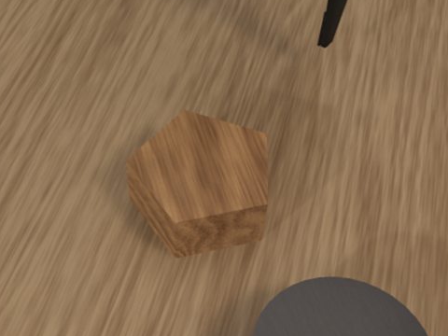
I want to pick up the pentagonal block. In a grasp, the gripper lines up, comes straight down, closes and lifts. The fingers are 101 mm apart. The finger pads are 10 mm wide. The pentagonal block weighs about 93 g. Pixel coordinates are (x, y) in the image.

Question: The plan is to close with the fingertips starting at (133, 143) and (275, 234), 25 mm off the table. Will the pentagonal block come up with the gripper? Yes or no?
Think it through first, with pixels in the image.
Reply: Way in: clear.
The fingers overlap it by 10 mm from their tips.
Width at the pads: 75 mm
Once gripped, the pads press on it about 20° from head-on.
Weight: about 93 g
Center of mass: (202, 183), 8 mm horizontally from the middle of where it's gripped
The pads can hold that.
Answer: Yes
